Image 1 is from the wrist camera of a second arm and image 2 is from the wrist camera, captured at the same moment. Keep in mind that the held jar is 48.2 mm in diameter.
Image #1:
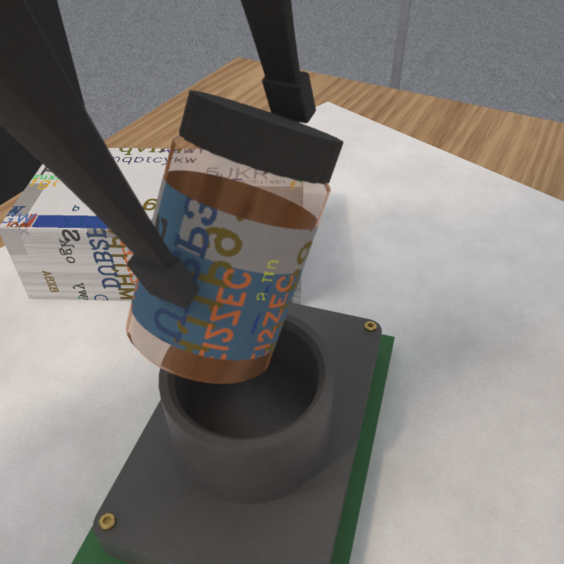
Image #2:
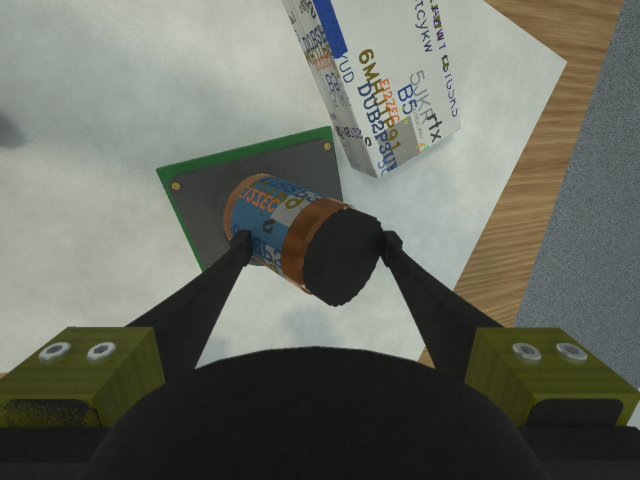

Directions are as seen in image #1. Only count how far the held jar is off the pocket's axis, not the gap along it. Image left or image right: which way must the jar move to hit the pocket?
Image right
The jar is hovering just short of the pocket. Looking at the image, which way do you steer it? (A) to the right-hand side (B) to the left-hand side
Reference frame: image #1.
A
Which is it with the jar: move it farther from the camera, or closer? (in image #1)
Move it closer to the camera, 4 mm.
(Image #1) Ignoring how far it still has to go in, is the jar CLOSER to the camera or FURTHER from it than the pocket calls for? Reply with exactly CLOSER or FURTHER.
FURTHER
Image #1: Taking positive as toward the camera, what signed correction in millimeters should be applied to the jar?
+4 mm
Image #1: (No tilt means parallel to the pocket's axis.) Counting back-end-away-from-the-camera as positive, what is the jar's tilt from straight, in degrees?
19 degrees
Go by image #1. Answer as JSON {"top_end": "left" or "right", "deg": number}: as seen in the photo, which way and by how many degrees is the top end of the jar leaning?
{"top_end": "right", "deg": 22}
